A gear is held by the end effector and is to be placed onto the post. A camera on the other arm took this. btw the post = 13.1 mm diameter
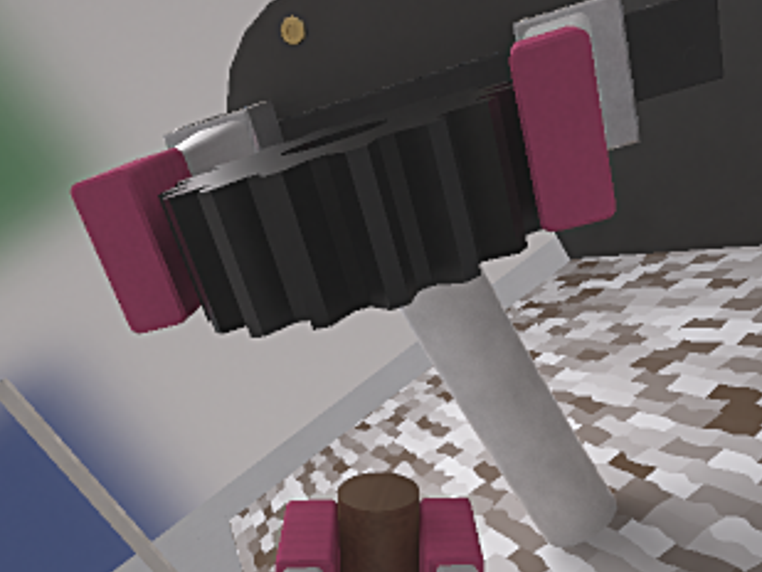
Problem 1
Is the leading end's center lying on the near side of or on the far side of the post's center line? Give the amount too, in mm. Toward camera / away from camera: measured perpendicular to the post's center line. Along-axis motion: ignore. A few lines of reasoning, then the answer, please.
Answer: Leading end at (371, 266), post at (378, 490)
Gap along the axis ≈ 36.0 mm
Pushed straight on, it lands at (376, 497)
Its miss has a component of 6.5 px to the near side
Scale that way ≈ 3.04 px/mm
Offset = 6.5 / 3.04 = 2.1 mm
Answer: near side, 2.1 mm
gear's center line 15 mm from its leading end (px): (339, 154)
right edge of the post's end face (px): (419, 489)
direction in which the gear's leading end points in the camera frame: [0.28, 0.86, 0.44]
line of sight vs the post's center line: 62°
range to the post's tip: 12.9 cm
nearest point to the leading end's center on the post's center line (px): (374, 263)
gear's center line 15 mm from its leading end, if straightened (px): (369, 149)
